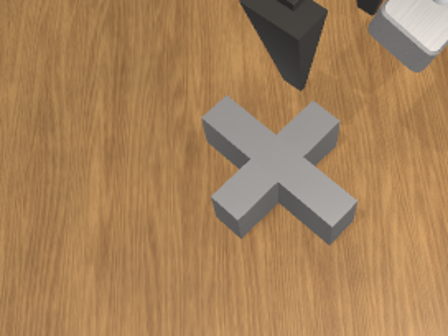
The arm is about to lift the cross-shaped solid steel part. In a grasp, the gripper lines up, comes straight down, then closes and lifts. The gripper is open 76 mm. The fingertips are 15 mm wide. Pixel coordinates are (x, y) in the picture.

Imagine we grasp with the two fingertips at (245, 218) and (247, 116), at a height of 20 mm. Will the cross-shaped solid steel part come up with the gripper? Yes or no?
No
